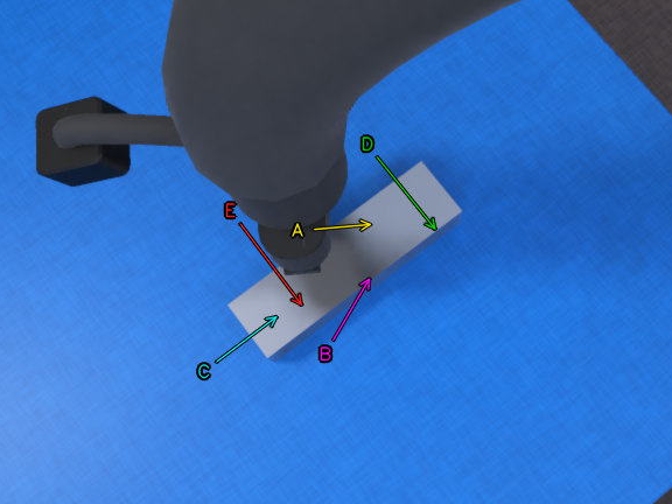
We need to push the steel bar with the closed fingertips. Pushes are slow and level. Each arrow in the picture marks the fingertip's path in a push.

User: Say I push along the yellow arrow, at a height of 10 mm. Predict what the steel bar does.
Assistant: It slides, and turns clockwise by about 10° (seen from above).
